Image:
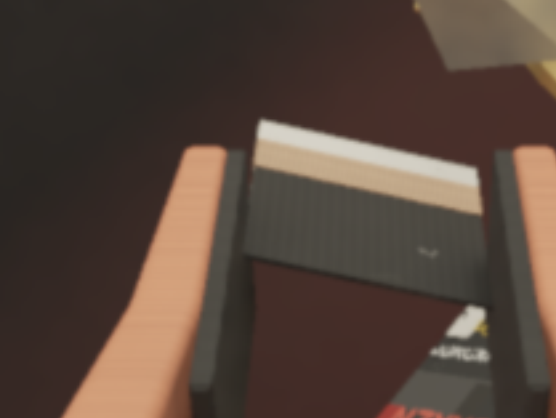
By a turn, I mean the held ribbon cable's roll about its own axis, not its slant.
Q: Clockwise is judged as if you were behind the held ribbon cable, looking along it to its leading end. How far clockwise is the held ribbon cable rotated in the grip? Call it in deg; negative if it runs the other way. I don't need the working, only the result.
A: 15
